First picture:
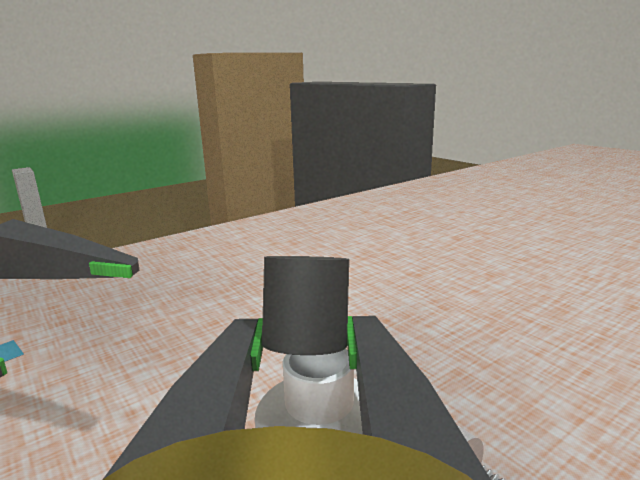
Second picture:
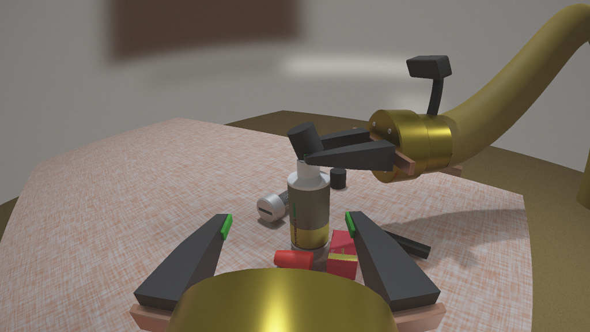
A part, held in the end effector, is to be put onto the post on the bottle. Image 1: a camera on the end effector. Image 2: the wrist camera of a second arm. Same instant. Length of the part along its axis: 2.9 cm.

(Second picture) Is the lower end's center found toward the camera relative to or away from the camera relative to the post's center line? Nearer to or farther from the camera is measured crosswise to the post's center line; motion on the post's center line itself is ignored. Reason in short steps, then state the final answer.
The second picture: lower end at (310, 153), post at (308, 158)
The first picture: lower end at (304, 345), post at (318, 359)
Let g be the gap along the axis, d the offset away from the second picture's camera, and s the offset to the right in the second picture
s ≈ 2.8 mm
In the second picture it looks 5.4 mm out along the axis: 0.94 g + 0.35 d = 5.4
In the first picture it looks -4.4 mm across the axis (right is positive): 0.96 d - 0.26 s = -4.4
Solving: g = 7.2 mm, d = -3.8 mm
Answer: toward

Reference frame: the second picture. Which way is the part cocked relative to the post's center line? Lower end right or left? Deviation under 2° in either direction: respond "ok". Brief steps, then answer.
Lower end at (310, 153)
20 mm back along its center line: (303, 136)
If it were straight, that would be at (310, 134)
The difference has a component of 7.0 px left
At about 1.0 px/mm, that's 7.0 / 1.0 = 7.0 mm
Its back end leans asin(7.0 / 20) = 20° that way, so its lower end points right
Answer: right

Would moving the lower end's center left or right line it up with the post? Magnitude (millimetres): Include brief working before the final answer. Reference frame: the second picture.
Lower end at (310, 153), post at (308, 158)
Gap along the axis ≈ 7.2 mm
Pushed straight on, it lands at (310, 160)
Its miss has a component of 2.7 px right
Scale that way ≈ 0.96 px/mm
Offset = 2.7 / 0.96 = 2.8 mm
Answer: left, 2.8 mm

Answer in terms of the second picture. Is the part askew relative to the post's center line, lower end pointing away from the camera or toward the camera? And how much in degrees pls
away, 2°
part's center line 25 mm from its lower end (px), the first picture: (306, 270)
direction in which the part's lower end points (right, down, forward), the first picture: [-0.03, 1.00, 0.00]
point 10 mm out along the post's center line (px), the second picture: (308, 149)
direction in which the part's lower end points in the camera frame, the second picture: [0.39, 0.84, 0.39]
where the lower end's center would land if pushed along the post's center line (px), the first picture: (305, 363)
